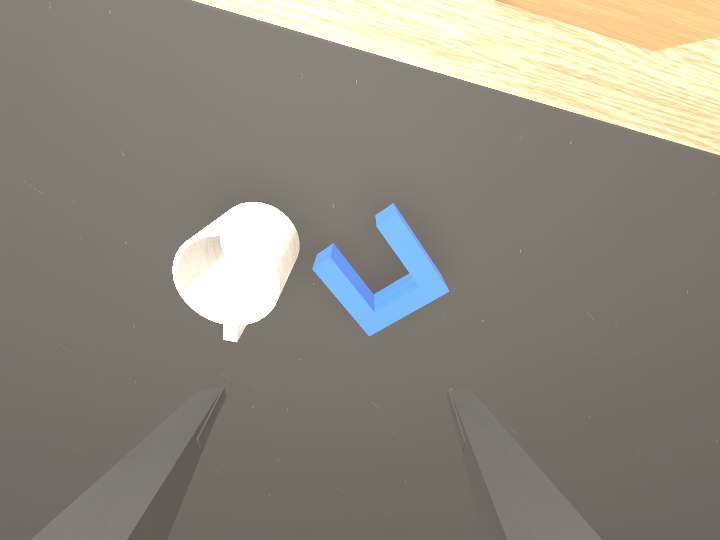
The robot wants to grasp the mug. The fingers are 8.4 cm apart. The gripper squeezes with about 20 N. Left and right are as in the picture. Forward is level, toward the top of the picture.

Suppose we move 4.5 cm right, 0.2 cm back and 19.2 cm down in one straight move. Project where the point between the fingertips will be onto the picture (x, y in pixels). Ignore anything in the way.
[401, 231]

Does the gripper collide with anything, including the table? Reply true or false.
false

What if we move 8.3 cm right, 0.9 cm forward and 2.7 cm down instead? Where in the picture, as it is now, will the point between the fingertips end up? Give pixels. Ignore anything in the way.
[529, 332]

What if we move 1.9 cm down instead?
[339, 359]
